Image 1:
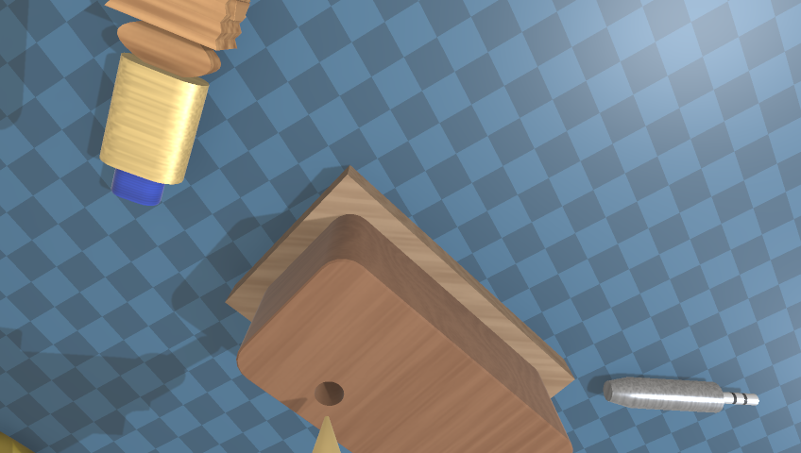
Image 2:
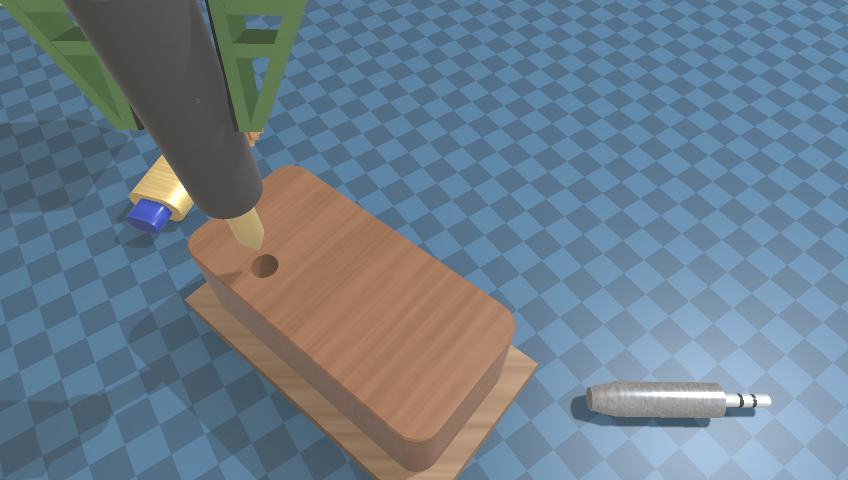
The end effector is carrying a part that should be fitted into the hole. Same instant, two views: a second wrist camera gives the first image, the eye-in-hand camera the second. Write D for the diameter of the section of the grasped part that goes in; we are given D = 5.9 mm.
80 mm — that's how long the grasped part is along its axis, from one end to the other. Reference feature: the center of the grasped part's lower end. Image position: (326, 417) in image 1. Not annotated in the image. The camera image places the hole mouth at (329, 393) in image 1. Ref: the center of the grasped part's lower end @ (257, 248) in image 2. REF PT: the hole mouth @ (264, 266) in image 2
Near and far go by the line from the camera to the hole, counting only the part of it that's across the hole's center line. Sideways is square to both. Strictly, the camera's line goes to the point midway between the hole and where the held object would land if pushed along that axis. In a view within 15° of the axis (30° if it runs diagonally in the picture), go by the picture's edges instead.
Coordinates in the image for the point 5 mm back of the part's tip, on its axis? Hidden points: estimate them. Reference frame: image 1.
(326, 438)
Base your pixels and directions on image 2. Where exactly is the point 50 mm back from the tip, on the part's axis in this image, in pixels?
(194, 121)
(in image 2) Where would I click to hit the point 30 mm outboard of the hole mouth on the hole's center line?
(228, 184)
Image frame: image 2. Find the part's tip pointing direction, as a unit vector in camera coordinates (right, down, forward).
[-0.10, 0.39, 0.92]
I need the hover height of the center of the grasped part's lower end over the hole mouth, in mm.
8 mm
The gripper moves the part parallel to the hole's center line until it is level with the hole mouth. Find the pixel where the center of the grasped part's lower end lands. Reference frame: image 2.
(265, 266)
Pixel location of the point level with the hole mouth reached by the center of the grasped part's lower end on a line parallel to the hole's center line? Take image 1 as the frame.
(330, 393)
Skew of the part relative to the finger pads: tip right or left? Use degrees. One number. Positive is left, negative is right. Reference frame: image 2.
6
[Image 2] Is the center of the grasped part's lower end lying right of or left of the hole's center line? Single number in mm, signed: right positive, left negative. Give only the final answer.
0
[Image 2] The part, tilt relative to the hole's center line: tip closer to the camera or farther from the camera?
farther
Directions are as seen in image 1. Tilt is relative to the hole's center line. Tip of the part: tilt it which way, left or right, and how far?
6° to the right
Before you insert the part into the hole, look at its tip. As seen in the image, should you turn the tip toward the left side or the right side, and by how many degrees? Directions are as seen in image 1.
The right side, 6 degrees
